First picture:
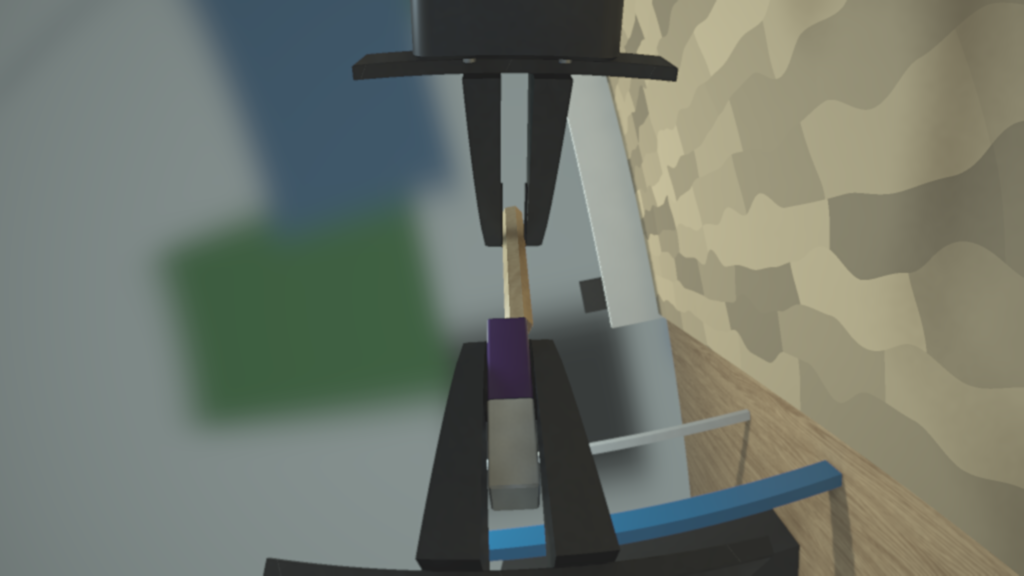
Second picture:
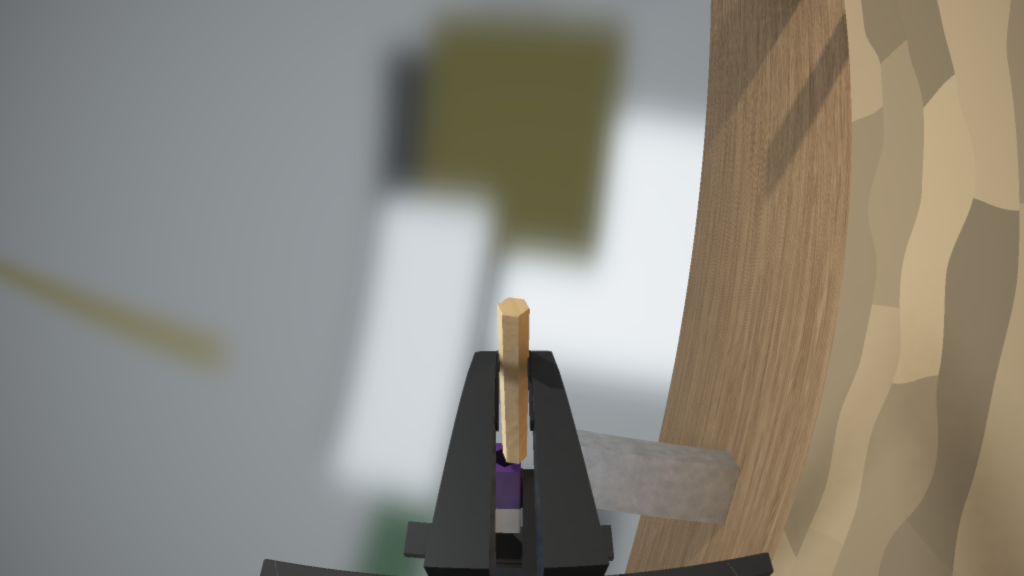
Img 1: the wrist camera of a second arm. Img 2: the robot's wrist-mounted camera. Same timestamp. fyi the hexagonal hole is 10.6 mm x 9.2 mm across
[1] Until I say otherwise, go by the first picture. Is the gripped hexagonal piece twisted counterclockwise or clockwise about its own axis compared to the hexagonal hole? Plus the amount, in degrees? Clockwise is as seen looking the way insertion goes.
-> 19 deg counterclockwise
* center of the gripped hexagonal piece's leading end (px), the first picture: (519, 327)
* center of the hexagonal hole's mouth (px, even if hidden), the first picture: (507, 333)
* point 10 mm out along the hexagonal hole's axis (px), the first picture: (506, 314)
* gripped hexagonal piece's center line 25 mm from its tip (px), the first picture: (516, 284)
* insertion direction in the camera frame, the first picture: [0.05, 0.63, -0.77]
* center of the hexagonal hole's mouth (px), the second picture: (505, 457)
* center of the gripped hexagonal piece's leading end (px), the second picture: (514, 454)
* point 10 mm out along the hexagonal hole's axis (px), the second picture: (504, 444)
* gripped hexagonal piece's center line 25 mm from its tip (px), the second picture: (514, 419)
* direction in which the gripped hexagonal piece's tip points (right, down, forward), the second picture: [-0.01, 0.79, 0.61]
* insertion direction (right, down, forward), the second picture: [-0.01, 0.79, 0.61]
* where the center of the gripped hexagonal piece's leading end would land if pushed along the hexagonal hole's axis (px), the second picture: (514, 458)
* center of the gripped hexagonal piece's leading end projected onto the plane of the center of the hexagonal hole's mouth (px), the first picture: (519, 332)
